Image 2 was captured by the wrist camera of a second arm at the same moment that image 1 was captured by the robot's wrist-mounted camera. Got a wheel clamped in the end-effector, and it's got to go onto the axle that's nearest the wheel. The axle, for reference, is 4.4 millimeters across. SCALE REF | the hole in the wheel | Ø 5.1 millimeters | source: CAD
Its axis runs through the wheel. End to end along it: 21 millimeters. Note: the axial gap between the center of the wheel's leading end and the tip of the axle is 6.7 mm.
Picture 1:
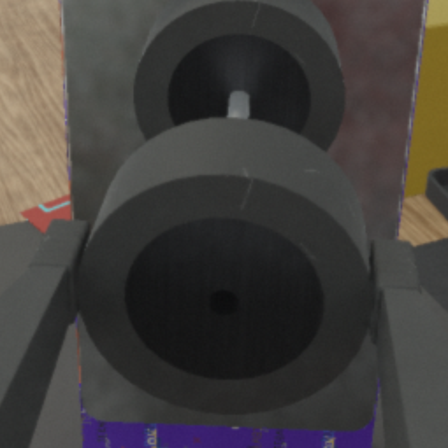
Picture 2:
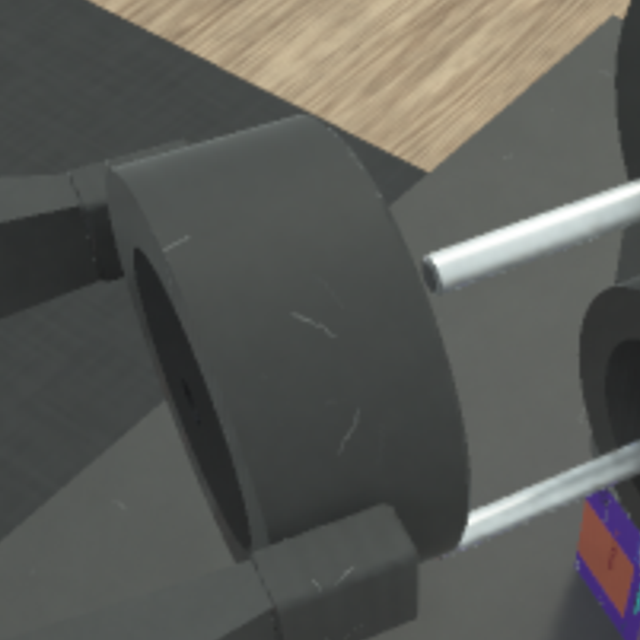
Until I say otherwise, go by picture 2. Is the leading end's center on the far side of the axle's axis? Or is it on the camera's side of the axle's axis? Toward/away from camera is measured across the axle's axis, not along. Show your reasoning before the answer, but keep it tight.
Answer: Picture 2: leading end at (375, 338), axle at (428, 277)
Picture 1: leading end at (233, 232), axle at (232, 186)
Let g be the gap along the axis, d the offset away from picture 2's camera, and s the offset downward in picture 2
s ≈ 4.2 mm
In picture 2 it looks 7.7 mm out along the axis: 0.95 g + 0.32 d = 7.7
In picture 1 it looks 0.6 mm across the axis (right is positive): -0.62 d + 0.78 s = 0.6
Solving: g = 6.7 mm, d = 4.3 mm
Answer: Far side

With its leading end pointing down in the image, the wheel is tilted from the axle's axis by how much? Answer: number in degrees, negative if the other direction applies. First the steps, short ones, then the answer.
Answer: Leading end at (375, 338)
20 mm back along its center line: (197, 399)
If it were straight, that would be at (199, 404)
The difference has a component of 5.2 px up in the image
At about 9.8 px/mm, that's 5.2 / 9.8 = 0.5 mm
Its tail end leans asin(0.5 / 20) = 1° that way, so its leading end points down in the image
Answer: +1
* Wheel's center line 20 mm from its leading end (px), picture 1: (224, 300)
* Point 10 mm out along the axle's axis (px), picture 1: (230, 215)
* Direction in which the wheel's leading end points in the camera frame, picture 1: [0.05, -0.41, 0.91]
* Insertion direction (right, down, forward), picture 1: [0.02, -0.42, 0.91]
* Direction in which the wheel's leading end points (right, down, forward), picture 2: [0.89, -0.35, 0.29]
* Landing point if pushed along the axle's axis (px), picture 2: (430, 318)
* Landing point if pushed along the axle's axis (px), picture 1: (234, 213)
